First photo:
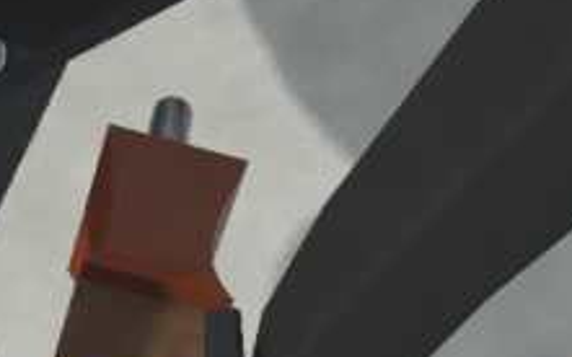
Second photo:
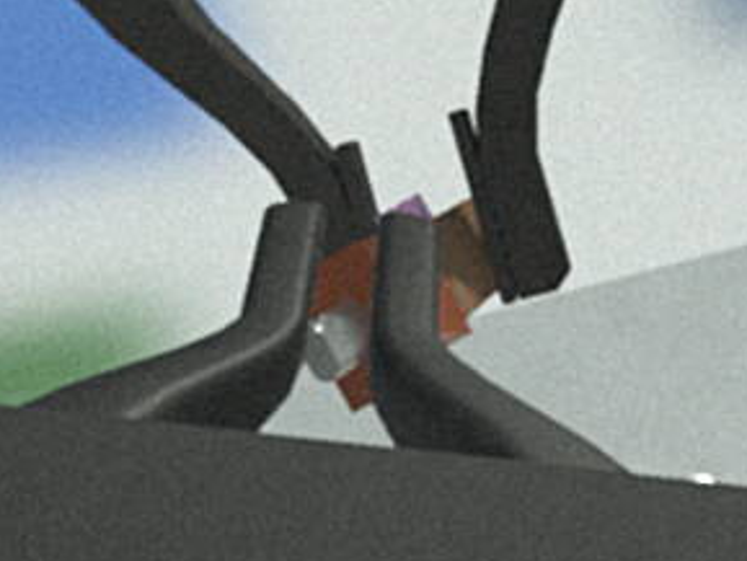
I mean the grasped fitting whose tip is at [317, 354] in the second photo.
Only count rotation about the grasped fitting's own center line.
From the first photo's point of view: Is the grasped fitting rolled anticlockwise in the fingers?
no

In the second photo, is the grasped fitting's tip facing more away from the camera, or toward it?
toward

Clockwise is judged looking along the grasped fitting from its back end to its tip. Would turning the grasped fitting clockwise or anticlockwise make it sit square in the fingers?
anticlockwise

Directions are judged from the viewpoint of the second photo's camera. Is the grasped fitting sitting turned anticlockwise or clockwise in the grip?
anticlockwise
